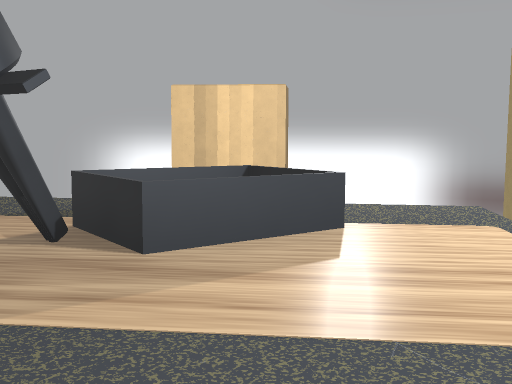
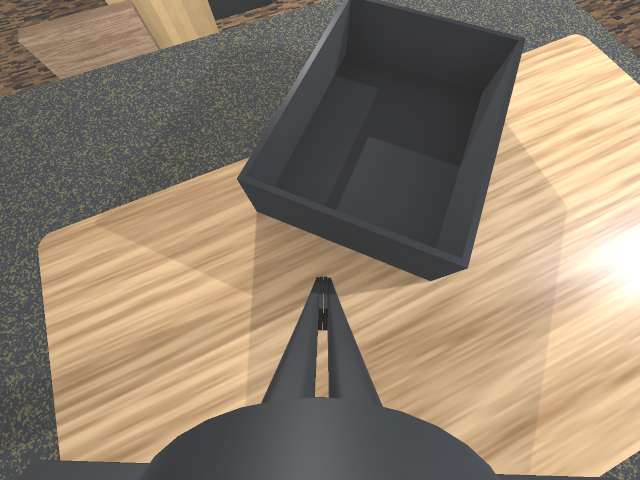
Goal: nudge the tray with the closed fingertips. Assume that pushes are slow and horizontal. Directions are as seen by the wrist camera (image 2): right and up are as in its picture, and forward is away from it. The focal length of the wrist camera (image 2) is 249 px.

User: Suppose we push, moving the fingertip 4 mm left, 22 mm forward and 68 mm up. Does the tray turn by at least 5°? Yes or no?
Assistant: Yes

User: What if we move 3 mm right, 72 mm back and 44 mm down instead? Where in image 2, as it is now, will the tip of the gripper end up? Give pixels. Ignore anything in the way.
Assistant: [334, 430]

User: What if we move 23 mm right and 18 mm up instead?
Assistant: [357, 258]
